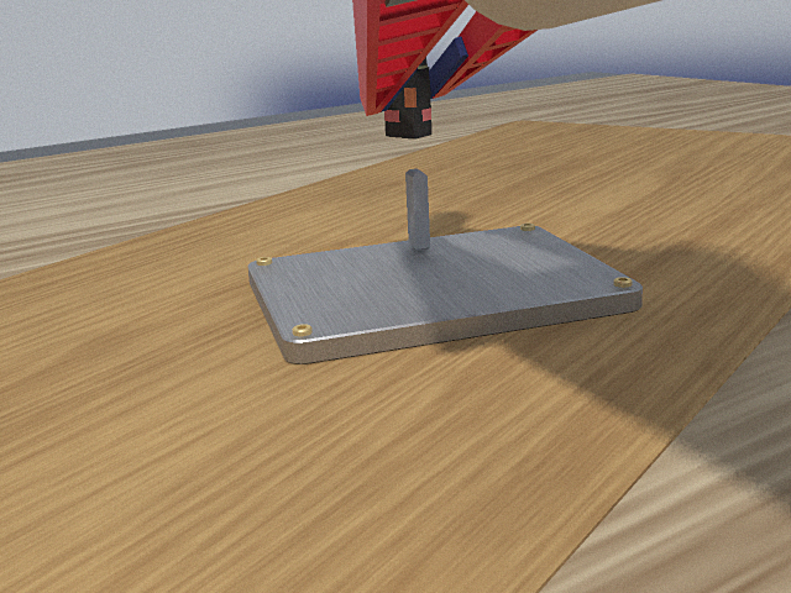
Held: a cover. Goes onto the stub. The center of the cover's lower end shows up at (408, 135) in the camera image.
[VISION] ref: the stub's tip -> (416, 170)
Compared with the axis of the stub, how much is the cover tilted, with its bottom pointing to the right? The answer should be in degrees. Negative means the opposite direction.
0
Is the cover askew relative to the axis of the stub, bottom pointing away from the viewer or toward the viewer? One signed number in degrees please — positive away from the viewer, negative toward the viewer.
0
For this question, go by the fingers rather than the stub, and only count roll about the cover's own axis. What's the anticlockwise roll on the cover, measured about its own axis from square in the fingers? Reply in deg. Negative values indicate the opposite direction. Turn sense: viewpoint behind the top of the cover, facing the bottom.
26
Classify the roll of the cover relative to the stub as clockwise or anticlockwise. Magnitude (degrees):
33 degrees anticlockwise
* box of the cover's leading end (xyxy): [384, 132, 433, 139]
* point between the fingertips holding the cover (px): (403, 96)
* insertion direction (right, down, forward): [0.05, 0.94, 0.33]
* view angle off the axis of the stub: 78 degrees
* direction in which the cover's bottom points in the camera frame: [0.05, 0.94, 0.33]
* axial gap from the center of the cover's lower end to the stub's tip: 11.3 mm
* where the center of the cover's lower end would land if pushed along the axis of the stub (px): (410, 170)
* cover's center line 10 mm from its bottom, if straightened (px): (407, 104)
